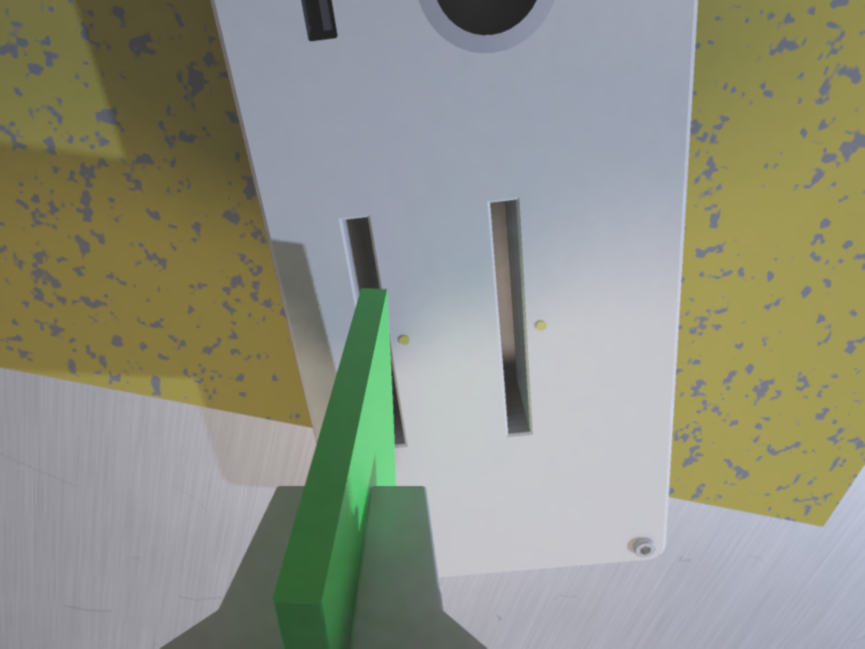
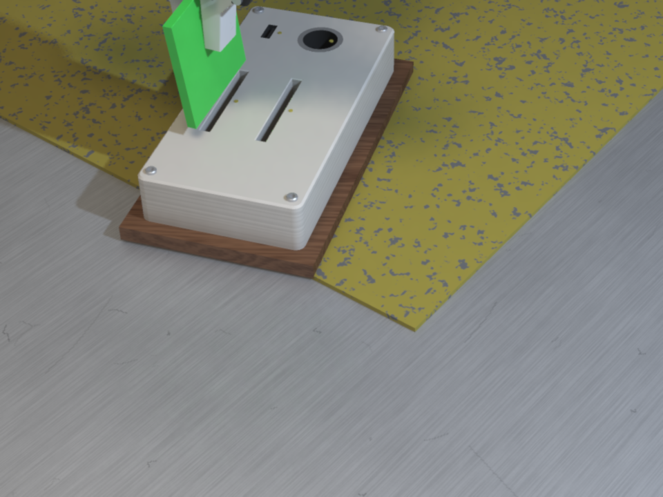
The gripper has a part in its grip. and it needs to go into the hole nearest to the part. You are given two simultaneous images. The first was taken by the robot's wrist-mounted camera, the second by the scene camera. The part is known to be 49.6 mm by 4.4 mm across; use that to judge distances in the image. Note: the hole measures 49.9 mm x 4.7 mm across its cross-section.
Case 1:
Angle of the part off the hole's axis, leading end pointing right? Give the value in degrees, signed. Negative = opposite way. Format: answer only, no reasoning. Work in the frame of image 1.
1
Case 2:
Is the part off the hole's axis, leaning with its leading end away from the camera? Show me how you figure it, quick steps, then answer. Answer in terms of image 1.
Leading end at (381,403)
30 mm back along its center line: (358,535)
If it were straight, that would be at (365,517)
The difference has a component of 20.8 px away from the camera
At about 5.28 px/mm, that's 20.8 / 5.28 = 3.9 mm
Its back end leans asin(3.9 / 30) = 7° that way, so its leading end points toward the camera
Answer: No
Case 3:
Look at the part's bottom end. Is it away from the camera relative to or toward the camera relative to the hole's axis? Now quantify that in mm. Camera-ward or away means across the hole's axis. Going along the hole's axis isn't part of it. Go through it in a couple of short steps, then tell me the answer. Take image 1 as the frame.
Image 1: leading end at (381,403), hole at (376,342)
Image 2: leading end at (217,93), hole at (224,99)
Let g be the gap along the axis, d the offset away from image 1's camera, and s the offset to the right in image 1
s ≈ 2.8 mm
In image 1 it looks 11.1 mm out along the axis: 0.46 g + 0.89 d - 0.02 s = 11.1
In image 2 it looks 3.2 mm out along the axis: 0.82 g - 0.43 d - 0.38 s = 3.2
Solving: g = 9.3 mm, d = 7.7 mm
Answer: 7.7 mm away
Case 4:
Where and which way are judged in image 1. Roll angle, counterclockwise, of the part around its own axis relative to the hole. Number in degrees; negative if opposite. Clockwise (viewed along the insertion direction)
-7
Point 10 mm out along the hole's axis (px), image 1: (371,367)
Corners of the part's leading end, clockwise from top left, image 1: (361,287), (387,288), (396,495), (376,495)
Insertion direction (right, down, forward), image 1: [0.00, -0.42, 0.91]
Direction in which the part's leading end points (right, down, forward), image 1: [0.04, -0.53, 0.85]
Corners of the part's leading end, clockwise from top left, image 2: (237,58), (246,60), (196,129), (187,127)
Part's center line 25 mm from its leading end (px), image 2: (207,50)
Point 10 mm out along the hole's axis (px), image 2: (223,81)
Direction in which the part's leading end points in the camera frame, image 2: [0.11, 0.68, 0.73]
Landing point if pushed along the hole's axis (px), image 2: (219,109)
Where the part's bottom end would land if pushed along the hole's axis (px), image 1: (384,378)
